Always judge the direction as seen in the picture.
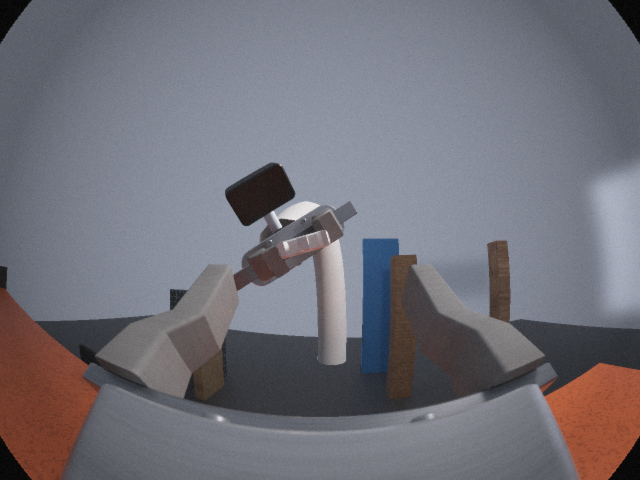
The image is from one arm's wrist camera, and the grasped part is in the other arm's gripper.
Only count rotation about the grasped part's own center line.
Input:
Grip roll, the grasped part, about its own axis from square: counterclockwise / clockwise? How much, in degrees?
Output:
17 degrees clockwise
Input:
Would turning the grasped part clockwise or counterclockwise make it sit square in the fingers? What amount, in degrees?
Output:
17 degrees counterclockwise
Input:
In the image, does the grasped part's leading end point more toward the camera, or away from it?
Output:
toward
